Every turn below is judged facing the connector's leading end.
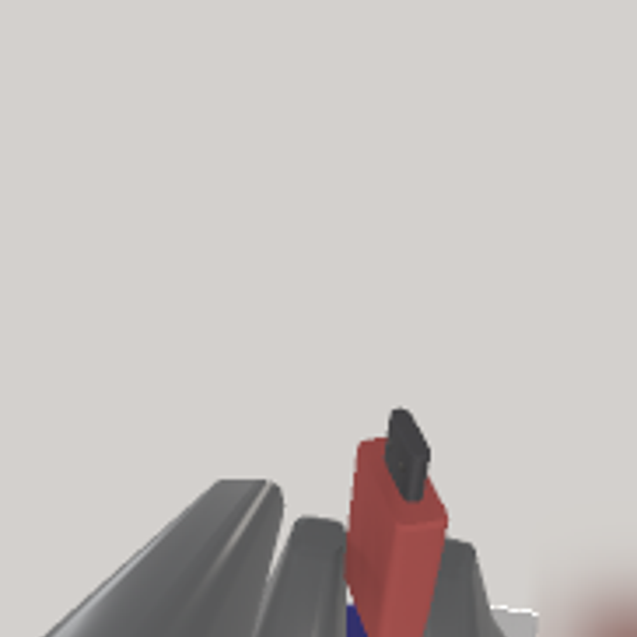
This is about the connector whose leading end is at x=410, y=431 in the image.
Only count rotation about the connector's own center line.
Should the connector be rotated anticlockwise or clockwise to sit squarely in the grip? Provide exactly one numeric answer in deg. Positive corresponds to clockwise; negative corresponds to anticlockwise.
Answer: 27
